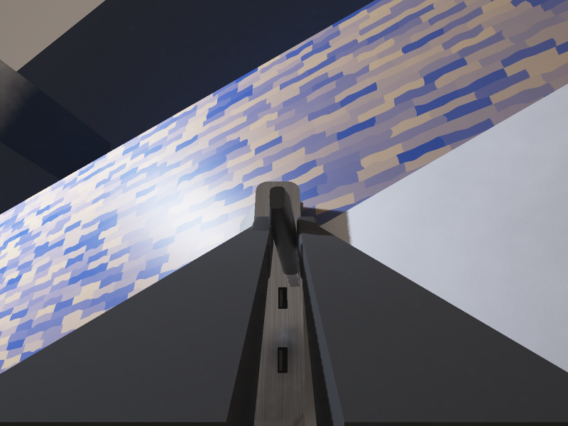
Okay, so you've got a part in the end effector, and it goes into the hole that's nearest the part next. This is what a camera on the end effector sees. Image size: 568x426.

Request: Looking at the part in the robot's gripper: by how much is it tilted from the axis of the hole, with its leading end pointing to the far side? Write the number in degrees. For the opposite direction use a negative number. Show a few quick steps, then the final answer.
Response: If it were straight, the part would be seen about 28° from end-on
It's seen about 30° from end-on
Its tail end leans 30 - 28 = 2° to the far side, so its leading end points to the near side
Final answer: -2

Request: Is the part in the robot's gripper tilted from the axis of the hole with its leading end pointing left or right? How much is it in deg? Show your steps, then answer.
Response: Leading end at [294, 274]
50 mm back along its center line: [278, 202]
If it were straight, that would be at [297, 205]
The difference has a component of 19.4 px left
At about 2.95 px/mm, that's 19.4 / 2.95 = 6.6 mm
Its tail end leans asin(6.6 / 50) = 8° that way, so its leading end points right
Final answer: 8° right

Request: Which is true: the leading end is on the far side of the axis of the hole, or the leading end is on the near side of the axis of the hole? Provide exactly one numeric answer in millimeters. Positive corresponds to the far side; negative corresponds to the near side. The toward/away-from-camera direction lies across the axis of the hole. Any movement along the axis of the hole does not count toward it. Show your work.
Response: Leading end at [294, 274], hole at [282, 297]
Gap along the axis ≈ 37.0 mm
Pushed straight in, it lands at [293, 308]
Its miss has a component of 10.5 px to the near side
Scale that way ≈ 1.81 px/mm
Offset = 10.5 / 1.81 = 5.8 mm
Final answer: -5.8

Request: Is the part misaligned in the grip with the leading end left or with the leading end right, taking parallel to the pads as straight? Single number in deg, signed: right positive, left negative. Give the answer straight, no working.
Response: 8

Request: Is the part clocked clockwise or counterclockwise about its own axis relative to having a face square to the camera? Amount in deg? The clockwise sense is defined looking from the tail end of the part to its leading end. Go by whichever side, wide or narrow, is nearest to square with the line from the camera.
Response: 11° clockwise

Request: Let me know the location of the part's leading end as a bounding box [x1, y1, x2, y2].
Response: [289, 262, 300, 287]

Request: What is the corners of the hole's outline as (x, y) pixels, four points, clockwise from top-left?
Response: [278, 287], [287, 287], [287, 308], [278, 308]

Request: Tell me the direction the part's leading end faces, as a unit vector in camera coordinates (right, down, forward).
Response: [0.13, 0.60, 0.79]

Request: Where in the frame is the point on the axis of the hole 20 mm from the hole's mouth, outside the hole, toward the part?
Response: [282, 280]
